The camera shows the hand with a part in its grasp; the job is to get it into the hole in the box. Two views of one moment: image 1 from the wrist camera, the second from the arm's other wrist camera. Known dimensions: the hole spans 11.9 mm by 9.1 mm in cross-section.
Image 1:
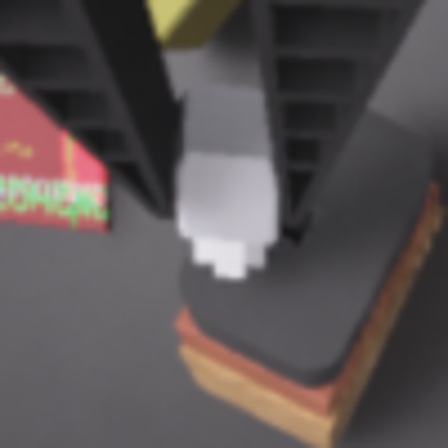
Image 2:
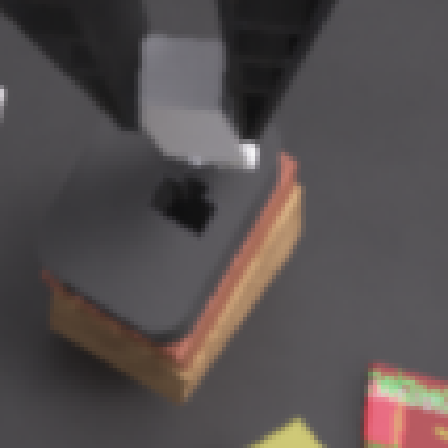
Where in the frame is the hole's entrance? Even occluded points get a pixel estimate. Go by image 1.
[278, 213]
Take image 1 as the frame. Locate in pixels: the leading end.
[230, 245]
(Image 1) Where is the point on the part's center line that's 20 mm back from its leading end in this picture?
[229, 190]
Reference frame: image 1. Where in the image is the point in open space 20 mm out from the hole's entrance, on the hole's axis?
[272, 167]
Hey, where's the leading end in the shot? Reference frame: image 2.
[223, 147]
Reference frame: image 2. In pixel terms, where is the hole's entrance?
[182, 205]
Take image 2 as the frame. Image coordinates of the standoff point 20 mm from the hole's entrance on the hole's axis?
[171, 171]
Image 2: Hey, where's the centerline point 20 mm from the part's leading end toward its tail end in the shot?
[205, 114]
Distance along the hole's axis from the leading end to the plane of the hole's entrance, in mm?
9 mm
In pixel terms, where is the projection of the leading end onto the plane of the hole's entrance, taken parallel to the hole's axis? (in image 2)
[226, 163]
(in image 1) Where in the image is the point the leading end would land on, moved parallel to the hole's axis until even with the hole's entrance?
[234, 261]
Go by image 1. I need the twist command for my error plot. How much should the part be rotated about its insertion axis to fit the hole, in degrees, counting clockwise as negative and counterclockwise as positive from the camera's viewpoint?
-25°
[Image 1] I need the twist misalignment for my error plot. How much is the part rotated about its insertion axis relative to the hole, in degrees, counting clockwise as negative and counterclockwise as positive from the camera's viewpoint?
25°
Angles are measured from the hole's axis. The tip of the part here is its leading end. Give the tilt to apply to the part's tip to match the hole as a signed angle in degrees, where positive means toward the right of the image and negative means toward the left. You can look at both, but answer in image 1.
+6°
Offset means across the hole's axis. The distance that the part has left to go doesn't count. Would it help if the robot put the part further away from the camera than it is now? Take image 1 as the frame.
Yes
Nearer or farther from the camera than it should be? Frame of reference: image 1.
nearer
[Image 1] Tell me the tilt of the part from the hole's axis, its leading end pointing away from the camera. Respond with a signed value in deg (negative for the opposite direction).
-4
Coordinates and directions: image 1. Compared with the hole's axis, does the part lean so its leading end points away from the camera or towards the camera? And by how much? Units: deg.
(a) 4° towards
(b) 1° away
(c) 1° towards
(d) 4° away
a
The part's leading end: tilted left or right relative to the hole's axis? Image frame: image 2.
right
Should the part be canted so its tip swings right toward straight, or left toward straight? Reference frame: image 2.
Left
